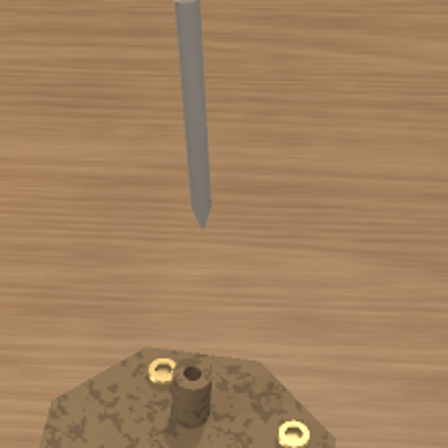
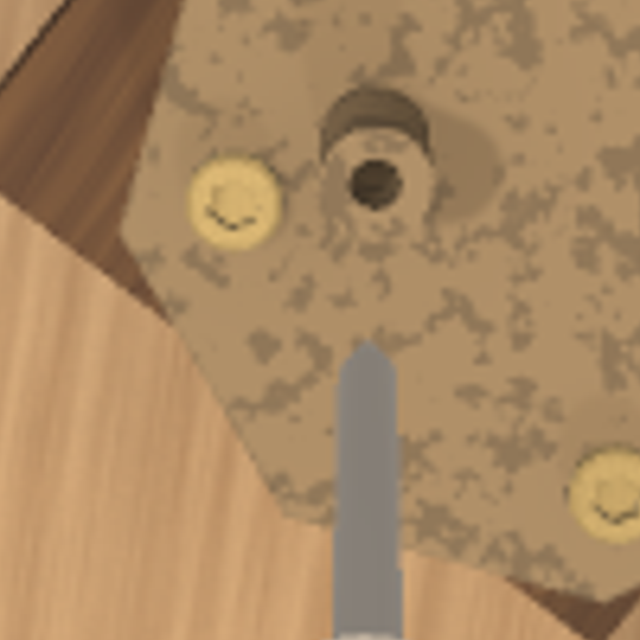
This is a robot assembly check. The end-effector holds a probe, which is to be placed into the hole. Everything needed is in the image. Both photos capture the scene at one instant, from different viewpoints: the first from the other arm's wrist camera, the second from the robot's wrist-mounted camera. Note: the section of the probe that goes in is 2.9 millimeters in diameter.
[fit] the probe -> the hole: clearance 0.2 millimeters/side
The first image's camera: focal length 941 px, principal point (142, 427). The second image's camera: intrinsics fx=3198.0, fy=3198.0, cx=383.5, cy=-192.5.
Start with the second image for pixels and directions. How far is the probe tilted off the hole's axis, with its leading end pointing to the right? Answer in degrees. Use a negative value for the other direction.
0.1
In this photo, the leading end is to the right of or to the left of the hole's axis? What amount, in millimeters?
Left, 0.6 mm
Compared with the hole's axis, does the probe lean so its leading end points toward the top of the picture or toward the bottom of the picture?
Up
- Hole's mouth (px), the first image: (192, 373)
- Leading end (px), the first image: (202, 228)
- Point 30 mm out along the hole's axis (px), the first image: (200, 252)
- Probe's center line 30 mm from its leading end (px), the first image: (190, 47)
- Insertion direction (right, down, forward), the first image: [0.01, 0.55, 0.83]
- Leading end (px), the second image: (367, 344)
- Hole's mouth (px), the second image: (375, 184)
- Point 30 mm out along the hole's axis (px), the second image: (378, 325)
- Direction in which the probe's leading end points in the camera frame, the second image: [-0.01, -0.22, 0.98]
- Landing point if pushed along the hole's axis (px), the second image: (366, 180)
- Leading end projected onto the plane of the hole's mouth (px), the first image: (193, 370)
